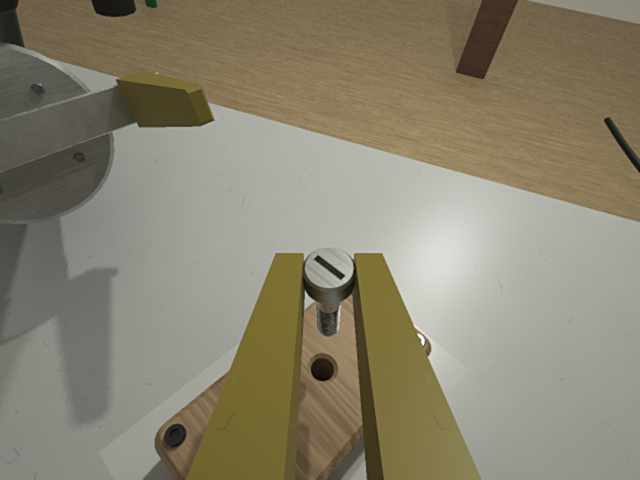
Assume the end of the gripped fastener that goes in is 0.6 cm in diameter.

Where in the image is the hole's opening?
(322, 368)
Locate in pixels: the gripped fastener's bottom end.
(327, 326)
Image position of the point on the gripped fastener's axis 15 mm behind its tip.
(328, 299)
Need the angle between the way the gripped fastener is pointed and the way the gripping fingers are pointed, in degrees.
74
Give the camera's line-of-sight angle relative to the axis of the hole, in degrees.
23
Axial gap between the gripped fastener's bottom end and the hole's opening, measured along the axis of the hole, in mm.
19.1 mm
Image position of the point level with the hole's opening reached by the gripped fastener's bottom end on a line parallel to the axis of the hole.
(321, 356)
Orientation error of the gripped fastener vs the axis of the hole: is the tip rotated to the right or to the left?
Right
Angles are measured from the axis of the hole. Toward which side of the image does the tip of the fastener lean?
Right
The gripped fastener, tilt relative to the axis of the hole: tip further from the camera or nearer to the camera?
Further
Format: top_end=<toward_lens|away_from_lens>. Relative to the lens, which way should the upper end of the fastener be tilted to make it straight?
top_end=away_from_lens
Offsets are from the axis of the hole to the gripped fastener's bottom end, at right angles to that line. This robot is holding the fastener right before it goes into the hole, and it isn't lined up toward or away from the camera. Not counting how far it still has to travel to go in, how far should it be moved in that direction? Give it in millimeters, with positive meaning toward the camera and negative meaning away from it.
+3.5 mm
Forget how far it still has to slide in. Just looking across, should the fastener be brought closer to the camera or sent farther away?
closer
